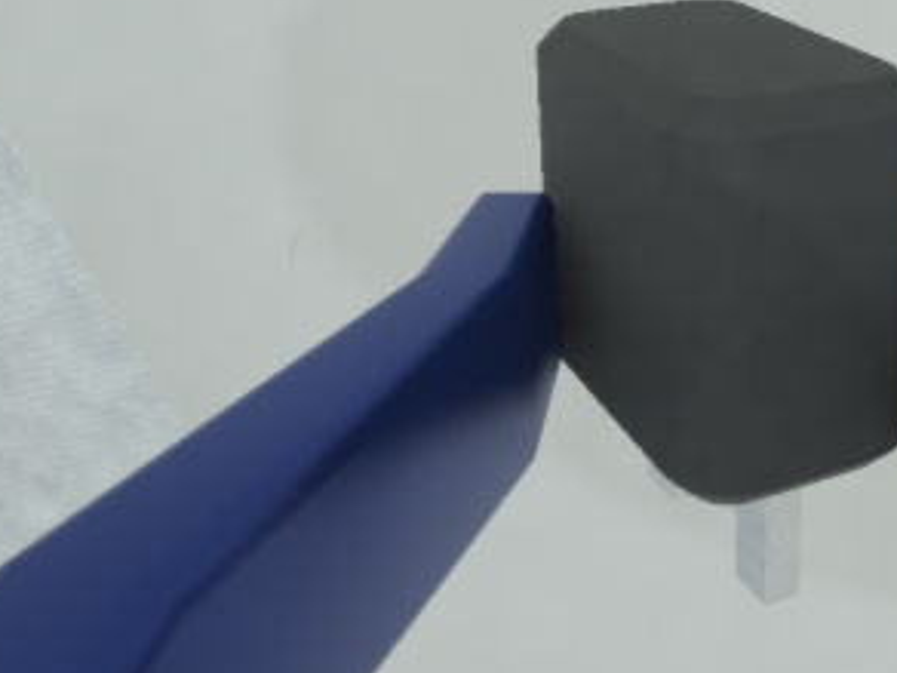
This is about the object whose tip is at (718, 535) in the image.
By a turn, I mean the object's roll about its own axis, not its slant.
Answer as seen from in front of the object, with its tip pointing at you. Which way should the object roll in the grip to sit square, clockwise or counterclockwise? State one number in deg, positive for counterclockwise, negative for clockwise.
28
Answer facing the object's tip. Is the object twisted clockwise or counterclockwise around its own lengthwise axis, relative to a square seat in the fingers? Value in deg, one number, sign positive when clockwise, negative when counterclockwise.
28
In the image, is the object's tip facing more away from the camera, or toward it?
away
